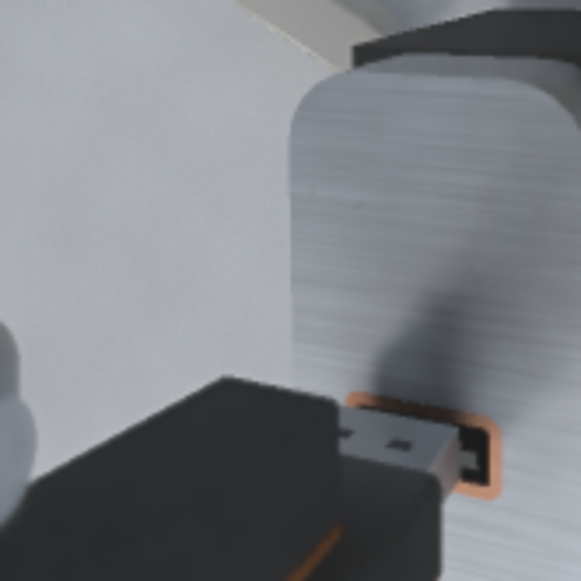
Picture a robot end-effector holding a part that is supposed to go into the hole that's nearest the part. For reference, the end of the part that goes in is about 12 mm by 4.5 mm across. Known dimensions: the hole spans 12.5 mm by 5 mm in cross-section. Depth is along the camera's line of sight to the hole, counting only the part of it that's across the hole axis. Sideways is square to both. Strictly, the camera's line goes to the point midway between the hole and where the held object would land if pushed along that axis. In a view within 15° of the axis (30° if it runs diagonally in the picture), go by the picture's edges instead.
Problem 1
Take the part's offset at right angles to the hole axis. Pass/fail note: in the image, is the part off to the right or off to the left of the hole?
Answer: Off to the left
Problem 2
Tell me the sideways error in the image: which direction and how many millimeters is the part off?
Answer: Left, 1.9 mm
